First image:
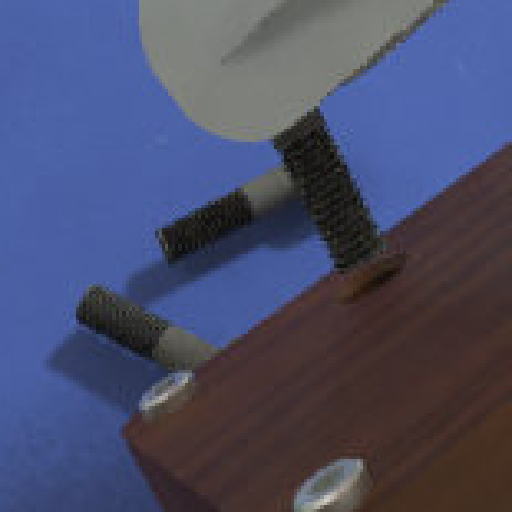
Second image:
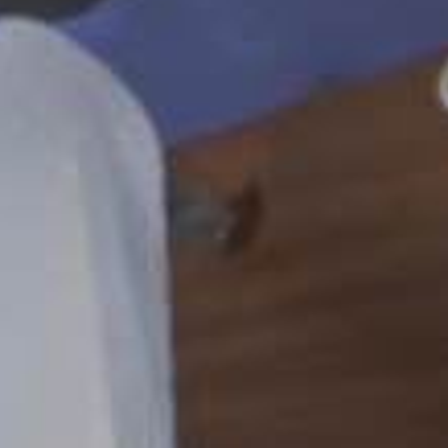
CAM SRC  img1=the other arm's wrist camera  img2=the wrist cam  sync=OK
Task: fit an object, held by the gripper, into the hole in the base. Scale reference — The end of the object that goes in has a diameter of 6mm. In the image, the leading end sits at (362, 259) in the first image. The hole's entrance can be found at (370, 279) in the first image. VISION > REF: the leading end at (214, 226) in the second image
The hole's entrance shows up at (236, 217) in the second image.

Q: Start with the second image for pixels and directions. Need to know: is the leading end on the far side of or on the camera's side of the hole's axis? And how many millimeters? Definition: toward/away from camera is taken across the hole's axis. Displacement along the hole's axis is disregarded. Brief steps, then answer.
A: The second image: leading end at (214, 226), hole at (236, 217)
The first image: leading end at (362, 259), hole at (370, 279)
Let g be the gap along the axis, d the offset away from the second image's camera, and s the offset downward in the second image
s ≈ 1.8 mm
In the second image it looks 1.8 mm out along the axis: 0.82 g + 0.57 d = 1.8
In the first image it looks 0.3 mm across the axis (right is positive): -0.99 d - 0.16 s = 0.3
Solving: g = 2.6 mm, d = -0.6 mm
=> camera's side, 0.6 mm

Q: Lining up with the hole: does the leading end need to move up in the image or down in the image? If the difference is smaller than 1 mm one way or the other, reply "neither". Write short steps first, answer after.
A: Leading end at (214, 226), hole at (236, 217)
Gap along the axis ≈ 2.6 mm
Pushed straight in, it lands at (232, 233)
Its miss has a component of 16.7 px down in the image
Scale that way ≈ 9.5 px/mm
Offset = 16.7 / 9.5 = 1.8 mm
=> up
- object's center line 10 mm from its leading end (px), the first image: (317, 169)
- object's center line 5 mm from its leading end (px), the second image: (179, 208)
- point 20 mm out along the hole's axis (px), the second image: (85, 153)
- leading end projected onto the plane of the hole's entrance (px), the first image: (375, 281)

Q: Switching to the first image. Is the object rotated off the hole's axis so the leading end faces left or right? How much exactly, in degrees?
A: left, 2°
